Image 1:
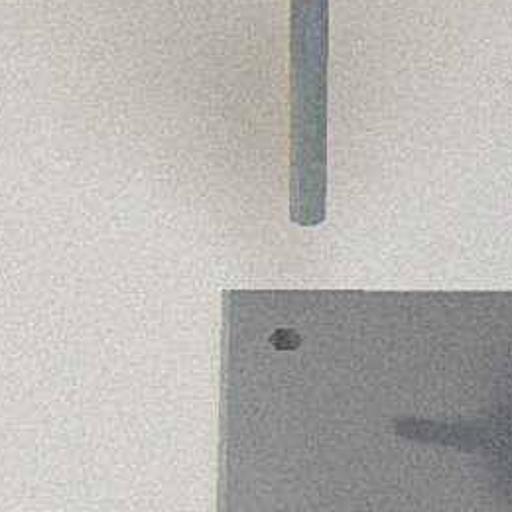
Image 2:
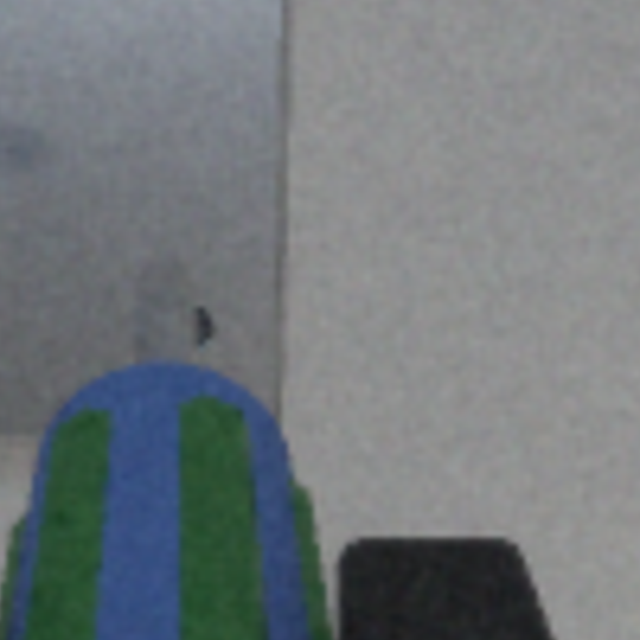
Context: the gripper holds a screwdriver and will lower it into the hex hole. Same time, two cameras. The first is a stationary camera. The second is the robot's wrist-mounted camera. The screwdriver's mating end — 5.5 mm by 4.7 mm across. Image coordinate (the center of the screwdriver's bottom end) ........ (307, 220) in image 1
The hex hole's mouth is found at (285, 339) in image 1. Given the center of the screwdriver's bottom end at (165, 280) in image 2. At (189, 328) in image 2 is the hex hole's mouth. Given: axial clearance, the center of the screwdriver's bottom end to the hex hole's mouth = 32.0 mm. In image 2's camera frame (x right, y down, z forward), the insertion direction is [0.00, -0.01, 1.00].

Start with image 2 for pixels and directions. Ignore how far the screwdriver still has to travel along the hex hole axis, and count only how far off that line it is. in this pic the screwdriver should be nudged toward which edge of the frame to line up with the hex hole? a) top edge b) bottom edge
b

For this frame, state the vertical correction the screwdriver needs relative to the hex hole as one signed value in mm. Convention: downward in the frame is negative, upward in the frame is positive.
-7.5 mm

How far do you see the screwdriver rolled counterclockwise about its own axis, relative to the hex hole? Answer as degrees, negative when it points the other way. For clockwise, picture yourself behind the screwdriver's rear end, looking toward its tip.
1

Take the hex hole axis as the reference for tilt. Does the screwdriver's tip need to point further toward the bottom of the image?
Yes

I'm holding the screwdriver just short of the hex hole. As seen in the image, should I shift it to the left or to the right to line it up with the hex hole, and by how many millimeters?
To the right, 2.3 mm

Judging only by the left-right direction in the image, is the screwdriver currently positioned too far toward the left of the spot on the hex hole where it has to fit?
Yes
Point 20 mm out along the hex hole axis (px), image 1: (288, 249)
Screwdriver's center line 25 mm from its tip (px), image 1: (309, 58)
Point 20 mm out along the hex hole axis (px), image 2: (189, 346)
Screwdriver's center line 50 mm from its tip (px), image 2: (163, 538)
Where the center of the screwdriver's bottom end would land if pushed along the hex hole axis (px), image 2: (169, 263)
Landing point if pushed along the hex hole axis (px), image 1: (301, 371)

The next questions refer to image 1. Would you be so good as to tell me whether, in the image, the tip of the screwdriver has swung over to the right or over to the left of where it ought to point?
It has swung 2° over to the right.

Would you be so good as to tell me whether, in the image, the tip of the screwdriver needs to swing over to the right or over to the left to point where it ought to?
It needs to swing 2° over to the left.

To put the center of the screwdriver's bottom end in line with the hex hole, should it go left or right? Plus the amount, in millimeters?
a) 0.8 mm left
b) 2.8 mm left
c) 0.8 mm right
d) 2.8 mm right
b

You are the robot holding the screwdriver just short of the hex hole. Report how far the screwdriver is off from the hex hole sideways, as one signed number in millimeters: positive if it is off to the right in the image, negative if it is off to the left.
+2.8 mm

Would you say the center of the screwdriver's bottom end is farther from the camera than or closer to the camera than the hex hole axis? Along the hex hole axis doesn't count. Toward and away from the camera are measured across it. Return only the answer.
Closer

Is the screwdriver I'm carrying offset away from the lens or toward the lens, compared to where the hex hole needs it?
It's offset toward the lens.
